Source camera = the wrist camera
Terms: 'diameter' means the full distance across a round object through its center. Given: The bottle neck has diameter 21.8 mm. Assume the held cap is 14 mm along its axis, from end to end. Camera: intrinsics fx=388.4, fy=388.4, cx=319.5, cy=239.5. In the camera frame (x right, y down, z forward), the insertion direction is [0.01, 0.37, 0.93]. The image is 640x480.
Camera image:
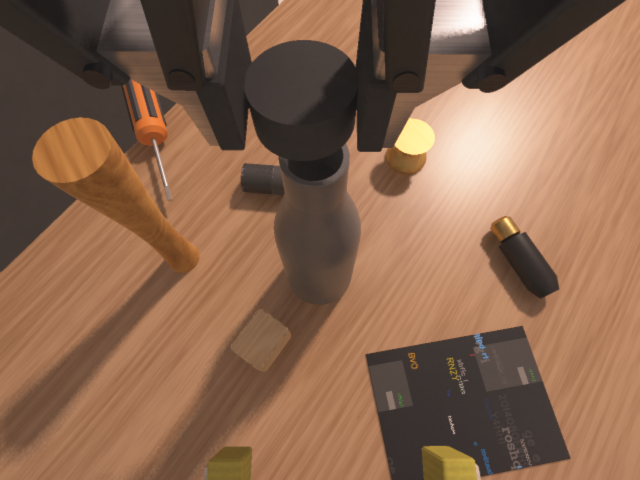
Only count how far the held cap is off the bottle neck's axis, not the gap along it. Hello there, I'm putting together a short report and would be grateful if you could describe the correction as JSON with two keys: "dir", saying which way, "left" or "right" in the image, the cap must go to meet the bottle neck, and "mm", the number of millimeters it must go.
{"dir": "right", "mm": 2.1}

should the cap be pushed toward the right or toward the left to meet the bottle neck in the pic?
toward the right

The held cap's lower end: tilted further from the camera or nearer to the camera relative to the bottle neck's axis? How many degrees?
2 degrees nearer

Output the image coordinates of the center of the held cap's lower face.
[304, 120]

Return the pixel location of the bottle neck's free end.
[314, 155]

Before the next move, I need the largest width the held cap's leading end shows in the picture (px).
101

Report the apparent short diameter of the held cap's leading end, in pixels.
79

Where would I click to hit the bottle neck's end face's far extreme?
[312, 127]

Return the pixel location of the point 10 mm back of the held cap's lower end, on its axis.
[302, 91]

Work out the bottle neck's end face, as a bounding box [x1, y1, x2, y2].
[279, 127, 348, 185]

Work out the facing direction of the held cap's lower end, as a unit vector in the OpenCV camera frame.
[0.03, 0.41, 0.91]

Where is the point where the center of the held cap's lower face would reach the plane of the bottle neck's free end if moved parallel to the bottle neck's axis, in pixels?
[307, 155]

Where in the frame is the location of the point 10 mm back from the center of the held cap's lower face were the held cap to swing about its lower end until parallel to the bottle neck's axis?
[302, 92]
